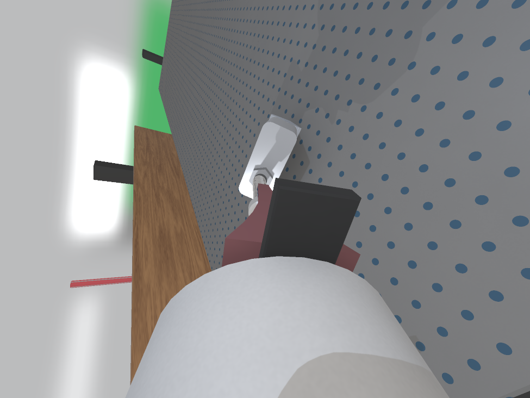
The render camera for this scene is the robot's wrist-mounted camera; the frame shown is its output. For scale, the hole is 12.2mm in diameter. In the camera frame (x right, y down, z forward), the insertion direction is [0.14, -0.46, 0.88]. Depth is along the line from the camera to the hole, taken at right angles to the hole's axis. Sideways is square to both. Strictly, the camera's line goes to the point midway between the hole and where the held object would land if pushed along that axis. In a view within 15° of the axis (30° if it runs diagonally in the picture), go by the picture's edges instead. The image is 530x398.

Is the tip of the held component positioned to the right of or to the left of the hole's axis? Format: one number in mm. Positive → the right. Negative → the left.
-1

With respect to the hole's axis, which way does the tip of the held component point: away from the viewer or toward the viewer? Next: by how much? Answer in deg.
Can't tell exactly from this view: somewhere between 1 degree away and 43 degrees away. A closer look or another angle would help.

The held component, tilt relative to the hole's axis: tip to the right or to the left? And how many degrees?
Can't tell exactly from this view: probably between 26 degrees left and 14 degrees right. I'd look again from closer, or from another side.

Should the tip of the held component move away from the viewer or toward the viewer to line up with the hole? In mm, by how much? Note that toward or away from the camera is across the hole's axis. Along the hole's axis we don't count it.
toward, 1 mm
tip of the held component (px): [259, 181]
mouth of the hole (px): [260, 180]
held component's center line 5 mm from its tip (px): [259, 183]
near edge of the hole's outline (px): [263, 174]
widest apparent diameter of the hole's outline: 13 px
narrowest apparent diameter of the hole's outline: 12 px
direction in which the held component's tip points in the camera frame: [-0.04, -0.43, 0.90]
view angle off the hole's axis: 22 degrees
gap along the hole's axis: 2 mm
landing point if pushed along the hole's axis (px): [259, 180]
